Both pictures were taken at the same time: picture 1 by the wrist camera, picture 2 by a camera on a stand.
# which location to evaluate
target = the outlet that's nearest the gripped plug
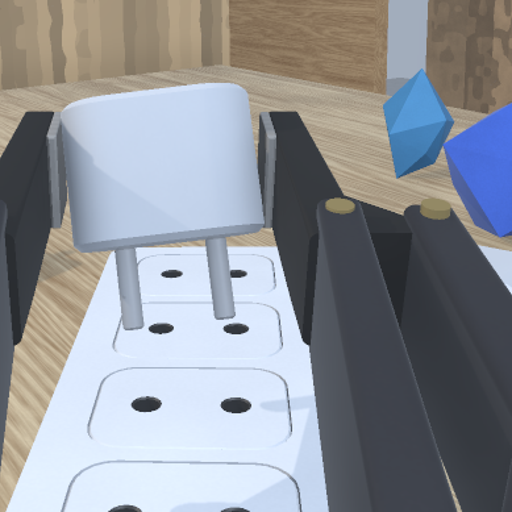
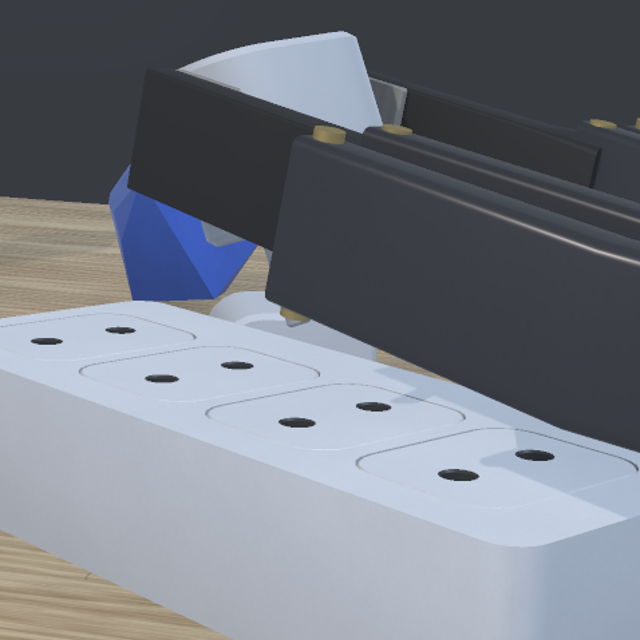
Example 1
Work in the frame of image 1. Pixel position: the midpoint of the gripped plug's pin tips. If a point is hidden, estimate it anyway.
[179, 324]

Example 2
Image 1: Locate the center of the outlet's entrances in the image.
[190, 404]

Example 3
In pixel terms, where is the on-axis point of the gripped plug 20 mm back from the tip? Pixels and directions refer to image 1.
[168, 227]

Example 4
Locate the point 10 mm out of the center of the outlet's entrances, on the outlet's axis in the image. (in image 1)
[189, 361]

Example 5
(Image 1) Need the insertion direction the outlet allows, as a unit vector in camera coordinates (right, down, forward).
[0.04, 0.97, 0.24]

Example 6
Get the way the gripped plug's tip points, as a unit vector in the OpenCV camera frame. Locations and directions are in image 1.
[0.12, 0.98, -0.13]

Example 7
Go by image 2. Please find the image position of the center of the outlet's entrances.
[336, 414]

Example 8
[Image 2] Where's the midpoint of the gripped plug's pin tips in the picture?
[335, 313]

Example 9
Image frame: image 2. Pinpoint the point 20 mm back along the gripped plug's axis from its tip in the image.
[303, 204]

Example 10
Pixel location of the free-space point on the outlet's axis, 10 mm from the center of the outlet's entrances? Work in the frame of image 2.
[338, 359]

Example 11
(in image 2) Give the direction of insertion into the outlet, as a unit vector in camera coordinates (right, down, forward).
[-0.04, 0.99, 0.15]

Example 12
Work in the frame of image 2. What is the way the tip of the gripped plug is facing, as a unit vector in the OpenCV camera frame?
[0.29, 0.96, -0.05]

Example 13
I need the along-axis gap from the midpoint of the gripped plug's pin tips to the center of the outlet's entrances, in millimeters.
18.8 mm

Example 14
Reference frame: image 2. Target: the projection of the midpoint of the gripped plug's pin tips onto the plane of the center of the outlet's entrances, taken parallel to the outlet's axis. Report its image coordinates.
[331, 416]

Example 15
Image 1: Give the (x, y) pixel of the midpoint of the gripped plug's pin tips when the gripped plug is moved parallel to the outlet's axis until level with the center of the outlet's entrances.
[182, 406]

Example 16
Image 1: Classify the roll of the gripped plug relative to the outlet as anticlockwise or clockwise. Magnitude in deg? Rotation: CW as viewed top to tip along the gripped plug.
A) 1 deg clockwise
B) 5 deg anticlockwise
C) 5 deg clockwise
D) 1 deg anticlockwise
B

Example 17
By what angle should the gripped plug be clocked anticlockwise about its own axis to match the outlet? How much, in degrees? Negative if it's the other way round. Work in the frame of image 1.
-5

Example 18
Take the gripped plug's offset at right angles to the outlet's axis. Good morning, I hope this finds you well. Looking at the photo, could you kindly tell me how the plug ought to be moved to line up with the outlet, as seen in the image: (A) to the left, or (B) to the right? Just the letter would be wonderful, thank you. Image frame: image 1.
B

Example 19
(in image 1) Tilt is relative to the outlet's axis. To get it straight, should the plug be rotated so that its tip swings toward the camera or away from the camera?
Away from the camera

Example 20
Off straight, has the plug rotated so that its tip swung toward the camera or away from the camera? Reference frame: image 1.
Toward the camera

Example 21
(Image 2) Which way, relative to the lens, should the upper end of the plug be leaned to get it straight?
Toward the lens

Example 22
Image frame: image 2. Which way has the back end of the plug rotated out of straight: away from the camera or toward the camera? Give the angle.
Away from the camera, 10°

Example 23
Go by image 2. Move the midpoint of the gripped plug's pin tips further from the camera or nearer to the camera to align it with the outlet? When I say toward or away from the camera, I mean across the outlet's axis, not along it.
further

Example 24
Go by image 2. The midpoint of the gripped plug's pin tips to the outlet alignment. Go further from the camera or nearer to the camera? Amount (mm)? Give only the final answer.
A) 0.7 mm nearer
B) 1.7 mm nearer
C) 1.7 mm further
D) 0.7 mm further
C
